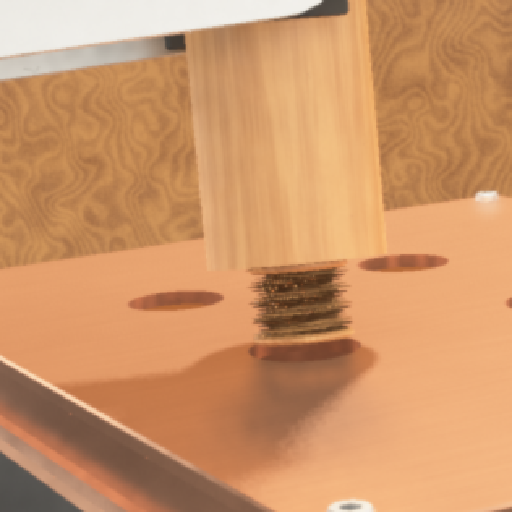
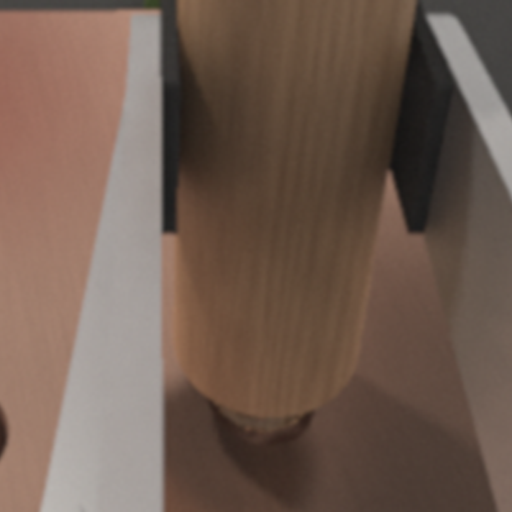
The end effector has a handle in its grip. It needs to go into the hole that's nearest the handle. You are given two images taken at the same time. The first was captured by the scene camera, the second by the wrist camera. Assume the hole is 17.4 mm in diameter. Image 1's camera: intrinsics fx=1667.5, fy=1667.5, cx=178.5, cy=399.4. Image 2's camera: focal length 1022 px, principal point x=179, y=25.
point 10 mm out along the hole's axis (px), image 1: x=300, y=283
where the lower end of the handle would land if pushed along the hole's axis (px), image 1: x=304, y=347

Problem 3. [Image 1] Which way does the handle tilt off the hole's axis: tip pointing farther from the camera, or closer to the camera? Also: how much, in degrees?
8.6° closer

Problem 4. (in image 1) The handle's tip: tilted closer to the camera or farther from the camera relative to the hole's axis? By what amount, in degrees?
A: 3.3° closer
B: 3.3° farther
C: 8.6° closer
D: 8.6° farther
C
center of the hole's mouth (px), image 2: x=260, y=394
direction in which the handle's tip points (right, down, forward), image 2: [-0.01, 0.84, 0.55]
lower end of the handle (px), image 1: x=303, y=339
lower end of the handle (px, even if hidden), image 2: x=260, y=389
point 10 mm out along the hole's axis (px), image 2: x=274, y=352
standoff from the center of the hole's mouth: 1 mm
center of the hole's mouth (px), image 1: x=304, y=348
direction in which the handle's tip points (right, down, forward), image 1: [0.10, 0.99, 0.11]
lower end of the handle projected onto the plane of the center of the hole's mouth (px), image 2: x=259, y=394
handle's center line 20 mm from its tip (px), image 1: x=291, y=208
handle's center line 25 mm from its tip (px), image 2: x=270, y=275

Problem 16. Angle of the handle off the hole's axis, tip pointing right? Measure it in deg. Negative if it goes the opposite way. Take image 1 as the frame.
+1.9

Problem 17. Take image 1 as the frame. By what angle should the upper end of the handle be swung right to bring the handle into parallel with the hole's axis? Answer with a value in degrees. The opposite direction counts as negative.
+1.9

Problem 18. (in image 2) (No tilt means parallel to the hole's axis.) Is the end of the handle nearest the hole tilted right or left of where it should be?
right

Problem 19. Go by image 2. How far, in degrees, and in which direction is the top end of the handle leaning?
8.3° to the left
